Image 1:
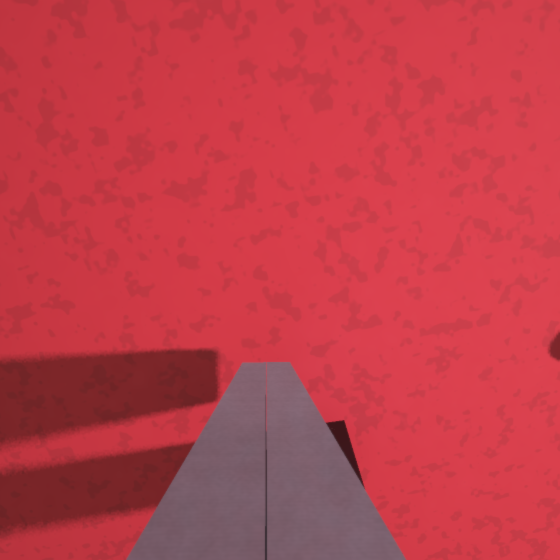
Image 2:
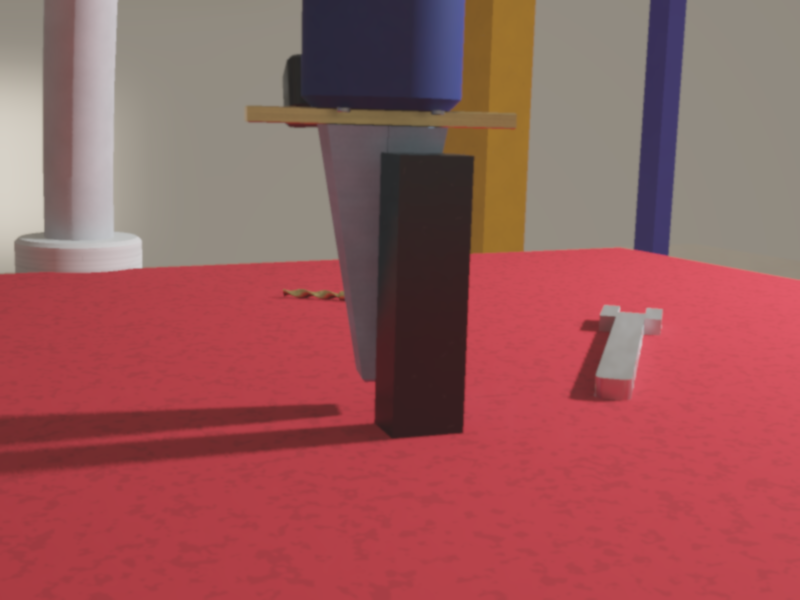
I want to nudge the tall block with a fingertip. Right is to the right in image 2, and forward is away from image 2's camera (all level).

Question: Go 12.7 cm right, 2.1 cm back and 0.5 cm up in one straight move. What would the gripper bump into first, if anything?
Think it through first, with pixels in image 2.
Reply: Path of the gripper's tip: (374, 377) to (713, 386)
Height above the table: 1.2 cm to 1.7 cm
After 0.4 cm, a finger hits the tall block at (452, 153).
Answer: The tall block
